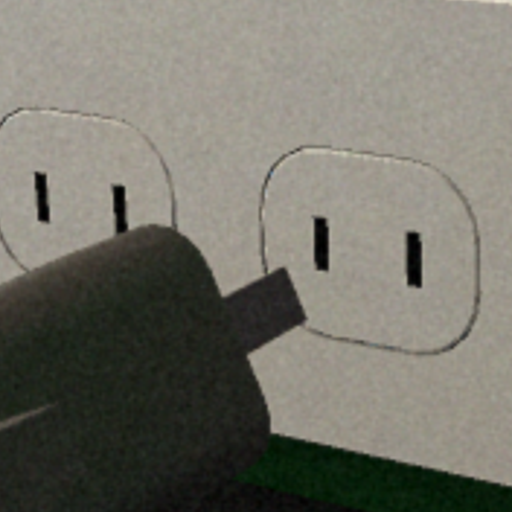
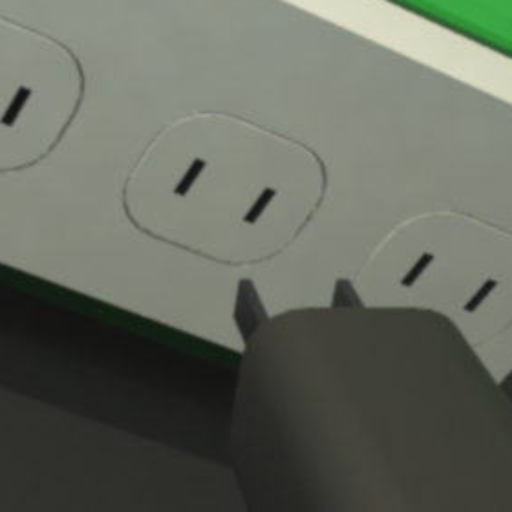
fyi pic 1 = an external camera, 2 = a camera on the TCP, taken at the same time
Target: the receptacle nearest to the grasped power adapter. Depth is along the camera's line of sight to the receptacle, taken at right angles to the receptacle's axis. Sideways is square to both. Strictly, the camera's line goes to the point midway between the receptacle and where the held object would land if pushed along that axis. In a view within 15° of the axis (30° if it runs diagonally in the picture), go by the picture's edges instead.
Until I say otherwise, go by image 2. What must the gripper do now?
Twist the grasped power adapter 25° clockwise, as seen from its tail end. Move the grasped power adapter 1 mm left. Then slide it straight in.
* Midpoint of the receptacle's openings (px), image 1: (366, 251)
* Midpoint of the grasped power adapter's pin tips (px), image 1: (249, 308)
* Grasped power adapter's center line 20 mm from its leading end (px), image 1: (138, 368)
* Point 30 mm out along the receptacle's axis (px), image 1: (224, 331)
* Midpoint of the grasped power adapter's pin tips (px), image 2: (289, 295)
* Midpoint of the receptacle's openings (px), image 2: (224, 191)
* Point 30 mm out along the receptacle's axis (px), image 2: (292, 325)
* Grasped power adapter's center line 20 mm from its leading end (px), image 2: (347, 411)
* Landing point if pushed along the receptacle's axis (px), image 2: (231, 186)
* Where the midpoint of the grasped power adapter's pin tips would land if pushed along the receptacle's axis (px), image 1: (369, 241)
